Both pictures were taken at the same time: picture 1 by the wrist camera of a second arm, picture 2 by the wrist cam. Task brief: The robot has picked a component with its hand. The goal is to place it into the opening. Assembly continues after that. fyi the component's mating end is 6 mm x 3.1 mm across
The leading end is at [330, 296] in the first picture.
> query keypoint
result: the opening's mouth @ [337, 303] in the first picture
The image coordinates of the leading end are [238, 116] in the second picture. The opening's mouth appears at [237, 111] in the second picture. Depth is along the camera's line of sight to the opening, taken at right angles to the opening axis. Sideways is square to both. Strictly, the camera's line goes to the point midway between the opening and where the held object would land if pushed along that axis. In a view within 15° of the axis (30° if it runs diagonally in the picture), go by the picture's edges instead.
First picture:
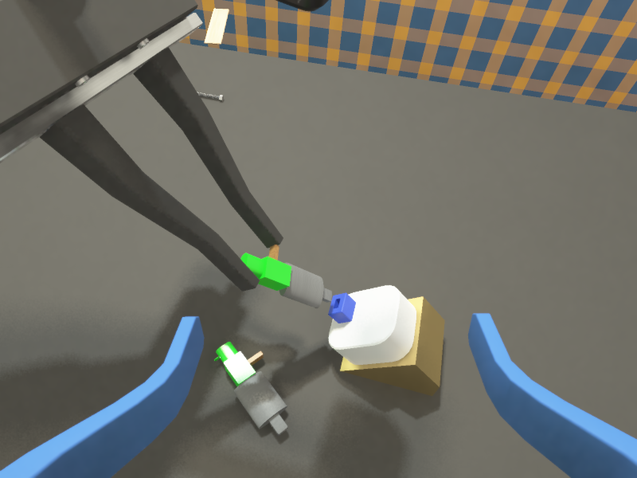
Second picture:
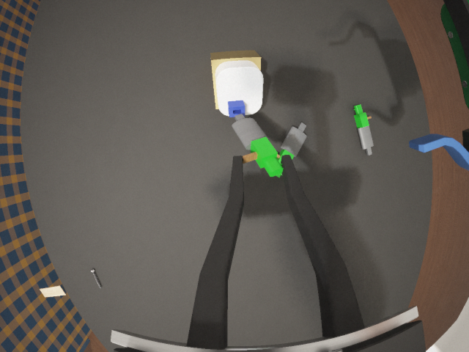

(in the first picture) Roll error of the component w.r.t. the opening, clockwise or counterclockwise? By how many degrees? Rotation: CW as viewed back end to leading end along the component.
Unclear from this view: probably between 8° clockwise and 24° counterclockwise. I'd look again from closer, or from another side.
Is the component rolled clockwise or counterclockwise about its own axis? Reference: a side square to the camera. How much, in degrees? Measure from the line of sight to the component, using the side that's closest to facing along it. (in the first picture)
Unclear from this view: probably between 13° counterclockwise and 47° counterclockwise. A closer look or another angle would help.
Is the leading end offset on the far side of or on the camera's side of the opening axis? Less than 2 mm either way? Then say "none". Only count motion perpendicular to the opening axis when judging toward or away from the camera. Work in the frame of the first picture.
none
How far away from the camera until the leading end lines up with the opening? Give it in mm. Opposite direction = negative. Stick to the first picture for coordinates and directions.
0.0
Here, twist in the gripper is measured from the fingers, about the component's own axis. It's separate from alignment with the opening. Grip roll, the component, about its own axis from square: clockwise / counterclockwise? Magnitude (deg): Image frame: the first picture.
Unclear from this view: probably between 17° clockwise and 15° counterclockwise. I'd look again from closer, or from another side.
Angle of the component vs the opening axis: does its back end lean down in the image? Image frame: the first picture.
yes
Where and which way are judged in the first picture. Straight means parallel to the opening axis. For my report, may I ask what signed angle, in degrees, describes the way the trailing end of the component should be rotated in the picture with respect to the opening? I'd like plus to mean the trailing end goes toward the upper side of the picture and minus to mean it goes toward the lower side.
+16°
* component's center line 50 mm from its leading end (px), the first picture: [253, 266]
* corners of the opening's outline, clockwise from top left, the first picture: [335, 299], [340, 298], [338, 307], [333, 308]
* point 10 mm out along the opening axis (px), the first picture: [325, 293]
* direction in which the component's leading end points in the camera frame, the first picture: [0.73, 0.36, 0.59]
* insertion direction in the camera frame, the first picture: [0.61, 0.61, 0.50]
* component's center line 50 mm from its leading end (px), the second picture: [272, 165]
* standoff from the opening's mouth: 6.3 mm
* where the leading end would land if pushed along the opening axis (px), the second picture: [237, 111]
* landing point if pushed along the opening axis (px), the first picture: [337, 303]
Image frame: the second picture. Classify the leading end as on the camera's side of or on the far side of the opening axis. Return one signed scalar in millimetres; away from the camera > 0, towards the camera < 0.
0.0
